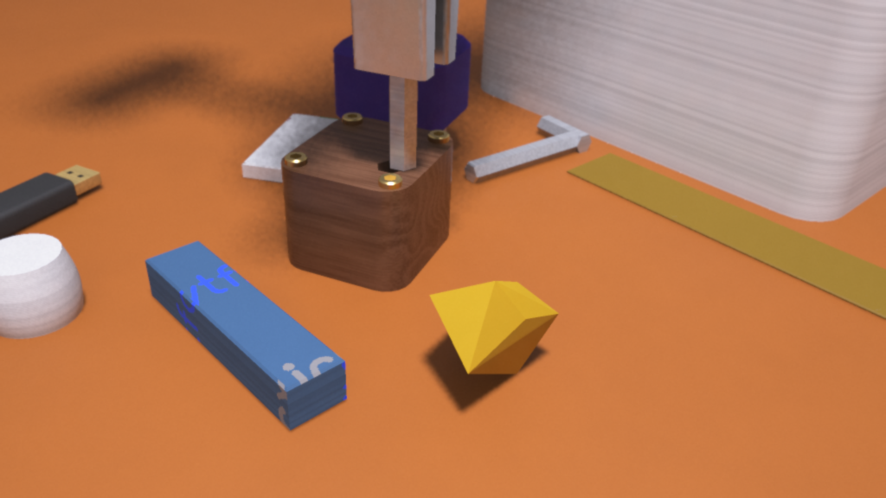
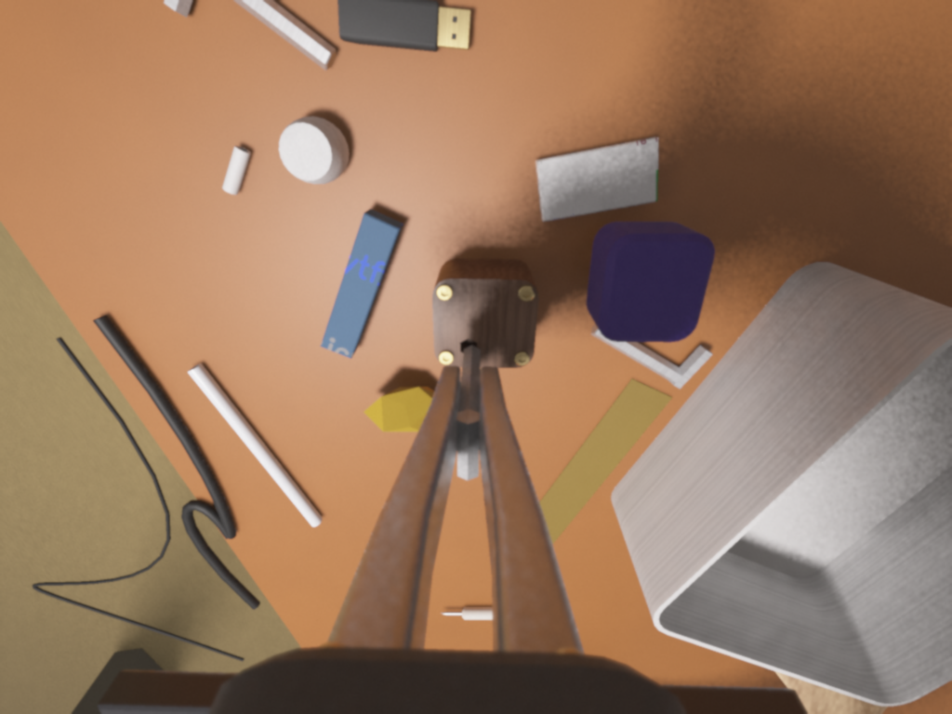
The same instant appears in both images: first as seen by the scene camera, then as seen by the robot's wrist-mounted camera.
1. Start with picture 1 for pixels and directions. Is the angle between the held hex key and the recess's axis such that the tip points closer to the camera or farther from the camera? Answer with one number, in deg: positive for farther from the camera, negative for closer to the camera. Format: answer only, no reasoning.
0
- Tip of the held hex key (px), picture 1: (402, 166)
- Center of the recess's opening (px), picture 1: (391, 166)
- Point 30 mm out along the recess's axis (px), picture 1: (391, 67)
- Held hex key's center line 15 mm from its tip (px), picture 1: (403, 118)
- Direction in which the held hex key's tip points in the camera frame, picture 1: [-0.04, 0.85, 0.53]
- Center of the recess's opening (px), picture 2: (468, 347)
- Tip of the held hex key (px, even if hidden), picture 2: (472, 353)
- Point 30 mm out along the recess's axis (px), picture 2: (466, 380)
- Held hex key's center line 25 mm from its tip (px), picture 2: (470, 380)
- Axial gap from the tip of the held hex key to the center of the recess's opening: 0.2 mm
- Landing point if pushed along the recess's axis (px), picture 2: (472, 353)
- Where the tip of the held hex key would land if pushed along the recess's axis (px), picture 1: (402, 166)
